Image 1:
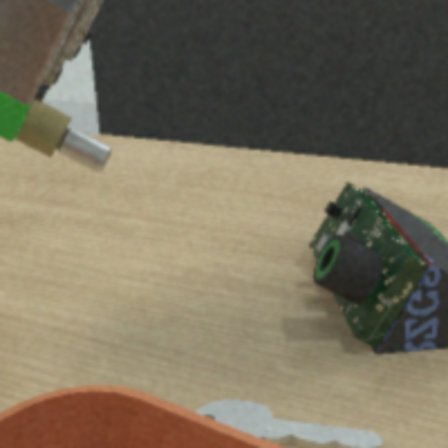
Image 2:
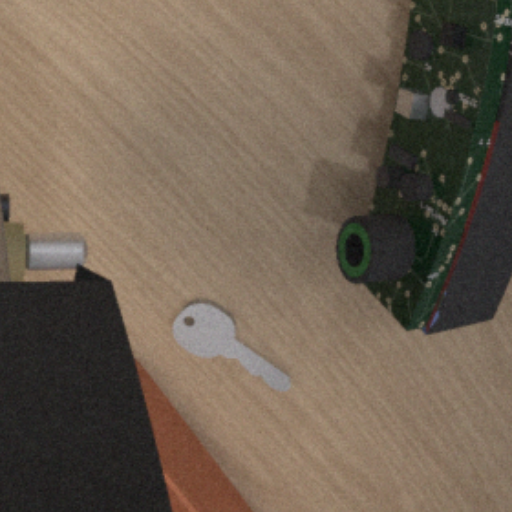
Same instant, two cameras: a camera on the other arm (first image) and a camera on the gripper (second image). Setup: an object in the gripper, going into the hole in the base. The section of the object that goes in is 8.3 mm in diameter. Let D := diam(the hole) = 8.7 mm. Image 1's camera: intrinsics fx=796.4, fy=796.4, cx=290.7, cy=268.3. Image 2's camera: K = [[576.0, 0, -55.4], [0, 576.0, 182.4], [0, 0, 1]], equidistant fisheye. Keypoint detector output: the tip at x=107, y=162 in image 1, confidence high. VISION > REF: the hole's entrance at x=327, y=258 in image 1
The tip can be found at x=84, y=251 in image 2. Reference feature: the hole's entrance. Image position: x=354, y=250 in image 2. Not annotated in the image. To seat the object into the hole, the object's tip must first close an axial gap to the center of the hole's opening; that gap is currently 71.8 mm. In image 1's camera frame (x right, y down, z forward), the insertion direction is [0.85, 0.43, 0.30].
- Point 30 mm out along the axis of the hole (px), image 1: x=242, y=215
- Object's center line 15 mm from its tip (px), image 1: x=57, y=136
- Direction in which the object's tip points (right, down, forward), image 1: [0.85, 0.45, 0.28]
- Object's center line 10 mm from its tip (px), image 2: x=40, y=251
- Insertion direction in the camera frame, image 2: [1.00, -0.01, -0.02]
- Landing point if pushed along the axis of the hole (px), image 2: x=346, y=237
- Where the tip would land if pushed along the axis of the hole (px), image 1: x=319, y=269
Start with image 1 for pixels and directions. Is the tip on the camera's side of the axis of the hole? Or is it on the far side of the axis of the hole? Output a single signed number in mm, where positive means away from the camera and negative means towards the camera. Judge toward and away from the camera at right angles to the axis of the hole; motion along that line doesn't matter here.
2
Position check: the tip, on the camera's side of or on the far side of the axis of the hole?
Far side
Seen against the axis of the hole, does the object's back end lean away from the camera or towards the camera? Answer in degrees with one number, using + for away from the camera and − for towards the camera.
1
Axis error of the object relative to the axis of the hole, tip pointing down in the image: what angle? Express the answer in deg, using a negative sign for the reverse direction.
1
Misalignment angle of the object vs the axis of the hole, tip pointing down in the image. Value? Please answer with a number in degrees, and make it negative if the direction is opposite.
1
